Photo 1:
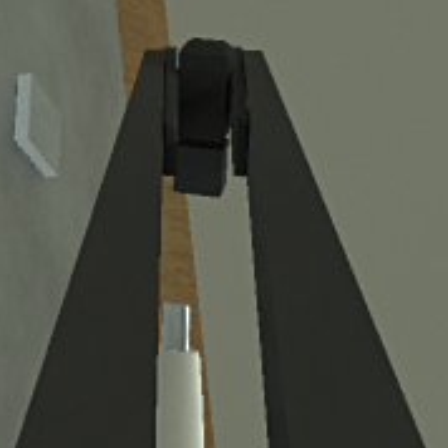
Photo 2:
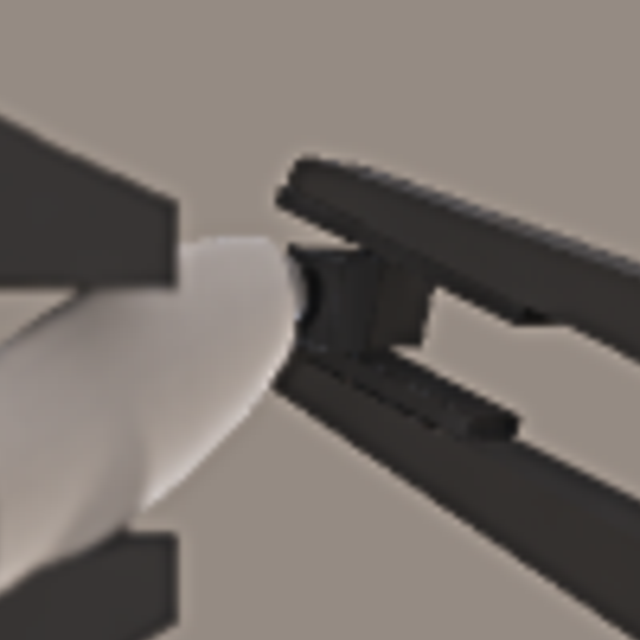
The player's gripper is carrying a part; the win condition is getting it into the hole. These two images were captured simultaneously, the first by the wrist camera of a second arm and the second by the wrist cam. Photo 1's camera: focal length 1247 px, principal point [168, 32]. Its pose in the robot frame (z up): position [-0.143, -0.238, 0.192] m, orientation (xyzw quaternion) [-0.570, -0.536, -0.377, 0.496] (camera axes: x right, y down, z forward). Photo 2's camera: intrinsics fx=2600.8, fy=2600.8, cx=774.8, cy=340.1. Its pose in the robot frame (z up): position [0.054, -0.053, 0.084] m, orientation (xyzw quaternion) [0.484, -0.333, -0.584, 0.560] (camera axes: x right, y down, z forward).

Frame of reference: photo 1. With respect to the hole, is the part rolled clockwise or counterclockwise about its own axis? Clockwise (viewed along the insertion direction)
counterclockwise
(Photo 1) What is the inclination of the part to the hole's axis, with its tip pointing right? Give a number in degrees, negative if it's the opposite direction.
-1.2
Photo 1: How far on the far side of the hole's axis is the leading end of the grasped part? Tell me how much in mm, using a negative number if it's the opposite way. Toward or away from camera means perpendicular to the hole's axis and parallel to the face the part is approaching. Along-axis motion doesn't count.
-4.6
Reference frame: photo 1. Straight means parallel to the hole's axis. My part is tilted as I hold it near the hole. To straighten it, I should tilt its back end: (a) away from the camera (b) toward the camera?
a
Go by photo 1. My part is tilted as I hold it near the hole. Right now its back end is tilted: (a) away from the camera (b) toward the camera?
b
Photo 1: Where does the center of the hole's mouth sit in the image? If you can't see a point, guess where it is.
[199, 189]
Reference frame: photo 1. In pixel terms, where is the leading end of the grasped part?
[176, 303]
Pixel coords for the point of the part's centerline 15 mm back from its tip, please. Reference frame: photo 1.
[174, 399]
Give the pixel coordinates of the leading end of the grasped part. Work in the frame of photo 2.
[289, 287]
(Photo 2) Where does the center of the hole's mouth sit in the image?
[306, 298]
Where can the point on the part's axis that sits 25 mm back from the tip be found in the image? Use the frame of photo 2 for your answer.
[222, 331]
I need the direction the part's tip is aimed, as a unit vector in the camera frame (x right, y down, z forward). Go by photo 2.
[-0.02, -0.12, 0.99]
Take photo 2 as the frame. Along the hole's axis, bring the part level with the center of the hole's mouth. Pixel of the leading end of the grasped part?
[372, 289]
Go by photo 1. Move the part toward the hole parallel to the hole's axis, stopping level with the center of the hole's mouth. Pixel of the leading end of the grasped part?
[181, 201]
